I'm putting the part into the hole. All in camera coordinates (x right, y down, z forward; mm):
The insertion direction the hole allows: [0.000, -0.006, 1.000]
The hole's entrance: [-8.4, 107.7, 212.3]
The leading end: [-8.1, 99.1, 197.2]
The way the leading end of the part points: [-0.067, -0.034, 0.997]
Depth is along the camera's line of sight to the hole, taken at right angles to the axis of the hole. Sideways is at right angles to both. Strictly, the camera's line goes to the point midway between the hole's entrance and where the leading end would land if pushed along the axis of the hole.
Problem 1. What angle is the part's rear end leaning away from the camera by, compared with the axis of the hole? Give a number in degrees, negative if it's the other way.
1

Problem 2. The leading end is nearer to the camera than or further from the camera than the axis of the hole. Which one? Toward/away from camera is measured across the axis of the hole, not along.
nearer

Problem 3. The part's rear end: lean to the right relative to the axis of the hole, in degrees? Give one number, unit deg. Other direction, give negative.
4
